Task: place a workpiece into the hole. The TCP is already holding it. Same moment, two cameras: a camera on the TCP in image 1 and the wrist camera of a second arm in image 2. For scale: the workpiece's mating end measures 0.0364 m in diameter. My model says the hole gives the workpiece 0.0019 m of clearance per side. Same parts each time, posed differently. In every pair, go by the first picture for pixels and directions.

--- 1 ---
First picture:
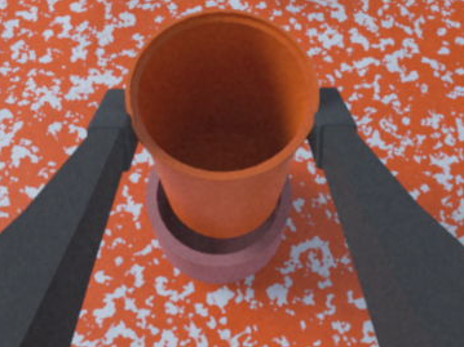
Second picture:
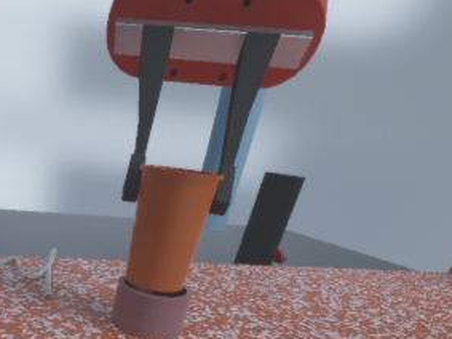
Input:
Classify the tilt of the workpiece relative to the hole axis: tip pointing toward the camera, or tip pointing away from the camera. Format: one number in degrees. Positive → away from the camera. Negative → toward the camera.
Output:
0.0

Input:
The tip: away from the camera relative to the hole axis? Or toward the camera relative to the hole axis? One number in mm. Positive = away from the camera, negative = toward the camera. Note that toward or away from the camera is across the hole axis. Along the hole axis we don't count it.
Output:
2.5
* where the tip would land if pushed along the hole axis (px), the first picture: (223, 185)
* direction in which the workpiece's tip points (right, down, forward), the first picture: [-0.04, 0.45, 0.89]

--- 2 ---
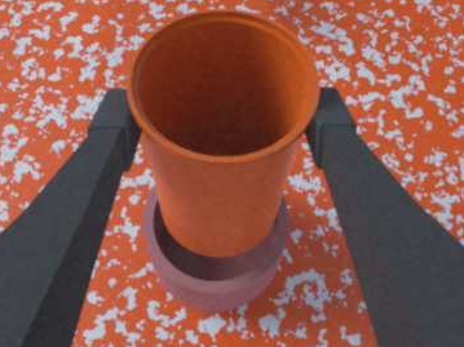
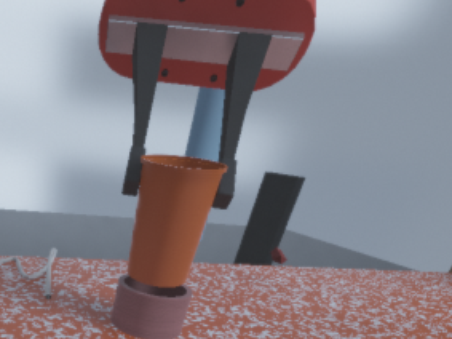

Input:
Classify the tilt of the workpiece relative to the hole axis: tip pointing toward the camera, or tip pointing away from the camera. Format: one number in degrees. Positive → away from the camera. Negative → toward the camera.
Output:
-5.7

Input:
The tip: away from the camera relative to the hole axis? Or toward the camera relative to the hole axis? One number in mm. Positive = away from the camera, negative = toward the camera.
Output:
2.7
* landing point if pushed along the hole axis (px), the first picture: (219, 210)
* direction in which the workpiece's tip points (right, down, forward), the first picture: [-0.06, 0.58, 0.81]
